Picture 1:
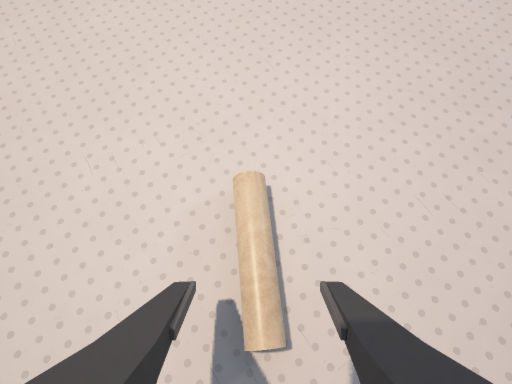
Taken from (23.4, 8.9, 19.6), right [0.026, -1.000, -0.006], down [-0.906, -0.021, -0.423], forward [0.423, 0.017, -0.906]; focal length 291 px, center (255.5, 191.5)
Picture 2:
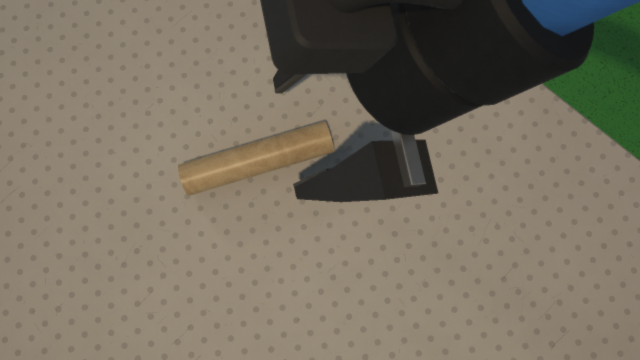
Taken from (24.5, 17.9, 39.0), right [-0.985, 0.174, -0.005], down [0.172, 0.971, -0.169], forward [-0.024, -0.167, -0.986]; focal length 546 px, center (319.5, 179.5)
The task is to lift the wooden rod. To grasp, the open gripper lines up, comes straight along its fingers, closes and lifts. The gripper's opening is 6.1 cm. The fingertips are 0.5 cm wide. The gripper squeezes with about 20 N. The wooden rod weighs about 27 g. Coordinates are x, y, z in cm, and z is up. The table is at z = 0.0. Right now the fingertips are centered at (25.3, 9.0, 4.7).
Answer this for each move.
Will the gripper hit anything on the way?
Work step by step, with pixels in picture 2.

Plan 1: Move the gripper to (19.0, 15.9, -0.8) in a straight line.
Path of the gripper's tip: (287, 138) to (392, 233)
Height above the table: 4.7 cm to -0.8 cm
After 4.5 cm, a finger hits the wooden rod at (326, 133).
Answer: Yes.
